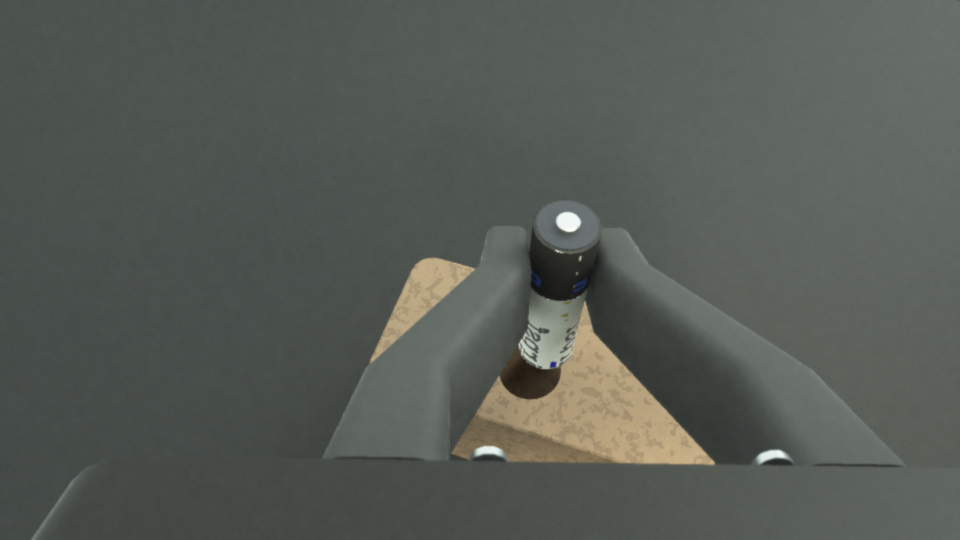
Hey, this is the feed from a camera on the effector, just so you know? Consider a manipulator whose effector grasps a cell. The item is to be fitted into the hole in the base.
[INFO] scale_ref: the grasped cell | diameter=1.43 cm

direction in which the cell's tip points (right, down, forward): [-0.02, 0.58, 0.81]
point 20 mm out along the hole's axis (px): (530, 338)
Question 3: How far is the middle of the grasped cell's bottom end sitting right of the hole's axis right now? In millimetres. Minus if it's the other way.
4
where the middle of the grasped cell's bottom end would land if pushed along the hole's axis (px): (543, 362)
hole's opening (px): (529, 369)
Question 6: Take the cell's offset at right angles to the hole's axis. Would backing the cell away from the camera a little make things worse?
Yes
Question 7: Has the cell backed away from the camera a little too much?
Yes
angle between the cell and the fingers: 63.9 degrees
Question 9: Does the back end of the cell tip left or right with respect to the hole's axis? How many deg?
right, 3.0 degrees
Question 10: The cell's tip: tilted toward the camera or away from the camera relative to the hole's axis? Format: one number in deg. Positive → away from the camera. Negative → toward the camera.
-5.4
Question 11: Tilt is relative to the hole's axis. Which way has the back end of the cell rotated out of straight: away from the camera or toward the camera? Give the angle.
Away from the camera, 5.4°
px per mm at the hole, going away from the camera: 3.4
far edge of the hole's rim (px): (531, 341)
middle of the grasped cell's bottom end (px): (545, 345)
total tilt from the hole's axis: 6.2 degrees
